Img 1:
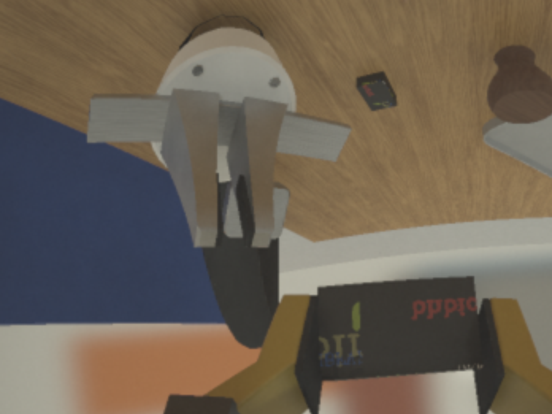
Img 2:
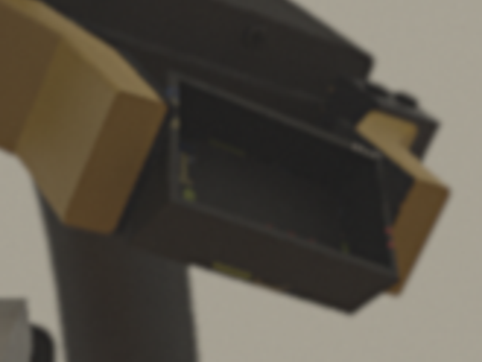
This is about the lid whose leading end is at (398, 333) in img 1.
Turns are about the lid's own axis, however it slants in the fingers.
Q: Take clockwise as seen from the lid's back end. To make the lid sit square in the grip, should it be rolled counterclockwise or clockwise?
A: Clockwise
